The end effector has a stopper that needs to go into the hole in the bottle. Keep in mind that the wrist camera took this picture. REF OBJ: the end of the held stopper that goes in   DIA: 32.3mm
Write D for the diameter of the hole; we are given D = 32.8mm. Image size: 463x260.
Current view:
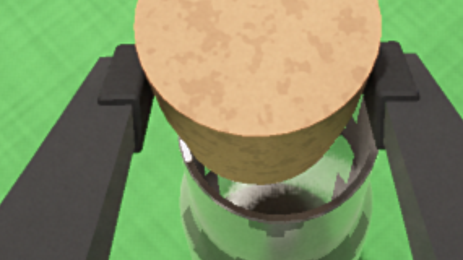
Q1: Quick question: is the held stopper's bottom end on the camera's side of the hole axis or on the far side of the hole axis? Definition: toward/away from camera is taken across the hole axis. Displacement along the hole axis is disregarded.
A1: camera's side
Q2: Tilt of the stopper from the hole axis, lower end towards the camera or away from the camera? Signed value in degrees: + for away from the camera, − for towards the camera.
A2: -1
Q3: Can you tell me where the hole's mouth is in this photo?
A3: (279, 123)
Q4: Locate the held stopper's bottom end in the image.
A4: (258, 106)
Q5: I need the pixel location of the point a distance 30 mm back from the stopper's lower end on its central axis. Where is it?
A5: (257, 21)
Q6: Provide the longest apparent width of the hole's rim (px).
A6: 187 px
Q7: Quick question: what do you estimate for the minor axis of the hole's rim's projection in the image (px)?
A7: 174 px
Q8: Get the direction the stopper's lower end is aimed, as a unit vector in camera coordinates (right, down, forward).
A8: [0.00, 0.44, 0.90]
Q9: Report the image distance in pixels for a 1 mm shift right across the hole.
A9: 5.7
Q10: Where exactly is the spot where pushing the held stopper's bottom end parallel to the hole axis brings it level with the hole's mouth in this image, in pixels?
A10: (259, 126)
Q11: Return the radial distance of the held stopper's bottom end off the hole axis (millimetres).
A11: 4 mm
